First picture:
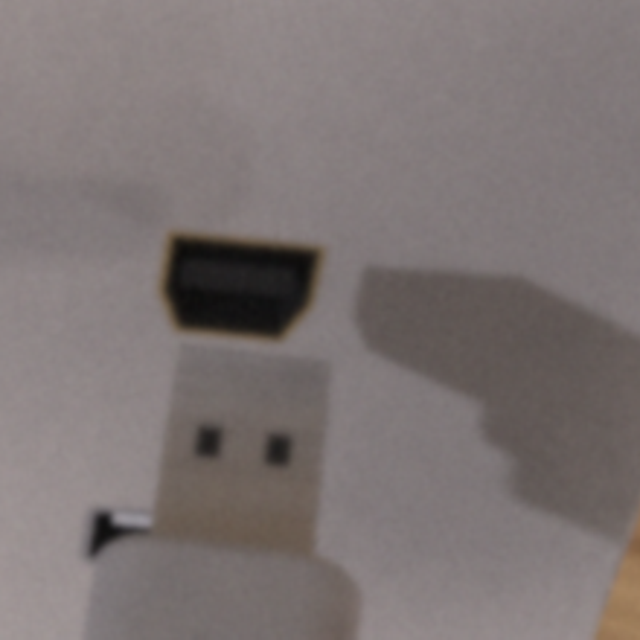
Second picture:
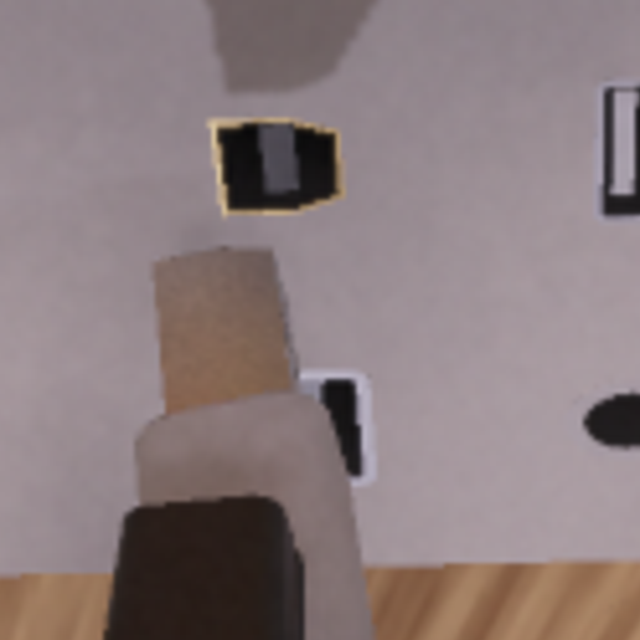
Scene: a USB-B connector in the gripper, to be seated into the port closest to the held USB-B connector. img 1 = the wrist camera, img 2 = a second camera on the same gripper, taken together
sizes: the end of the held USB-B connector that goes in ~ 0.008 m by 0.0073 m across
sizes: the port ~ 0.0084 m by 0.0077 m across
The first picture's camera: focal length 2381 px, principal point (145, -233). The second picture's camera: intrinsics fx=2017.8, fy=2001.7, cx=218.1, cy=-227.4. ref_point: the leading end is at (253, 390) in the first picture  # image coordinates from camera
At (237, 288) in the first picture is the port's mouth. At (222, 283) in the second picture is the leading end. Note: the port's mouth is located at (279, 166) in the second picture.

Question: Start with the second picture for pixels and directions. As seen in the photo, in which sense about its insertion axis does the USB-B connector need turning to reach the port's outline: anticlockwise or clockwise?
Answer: clockwise
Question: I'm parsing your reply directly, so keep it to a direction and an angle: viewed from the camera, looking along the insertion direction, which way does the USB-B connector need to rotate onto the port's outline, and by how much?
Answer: clockwise 6°
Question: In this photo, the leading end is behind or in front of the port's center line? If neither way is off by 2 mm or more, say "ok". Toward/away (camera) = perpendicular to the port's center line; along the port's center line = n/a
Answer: ok
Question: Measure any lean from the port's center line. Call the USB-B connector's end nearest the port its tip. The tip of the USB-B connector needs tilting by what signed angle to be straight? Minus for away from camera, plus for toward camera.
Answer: -5°
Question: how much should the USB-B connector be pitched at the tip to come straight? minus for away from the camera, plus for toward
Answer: -5°
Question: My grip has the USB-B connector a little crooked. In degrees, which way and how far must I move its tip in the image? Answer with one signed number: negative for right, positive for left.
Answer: -8°
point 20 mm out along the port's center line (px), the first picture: (236, 589)
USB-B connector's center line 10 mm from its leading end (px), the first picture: (232, 561)
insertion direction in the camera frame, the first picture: [0.03, -0.58, 0.81]
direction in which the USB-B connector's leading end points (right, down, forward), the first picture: [0.14, -0.66, 0.74]
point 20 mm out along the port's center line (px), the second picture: (275, 418)
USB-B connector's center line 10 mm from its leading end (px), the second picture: (239, 425)
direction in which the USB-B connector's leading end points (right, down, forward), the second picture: [-0.10, -0.64, 0.76]
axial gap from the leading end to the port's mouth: 10 mm
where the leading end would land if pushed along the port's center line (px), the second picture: (227, 164)
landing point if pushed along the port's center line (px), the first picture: (253, 248)
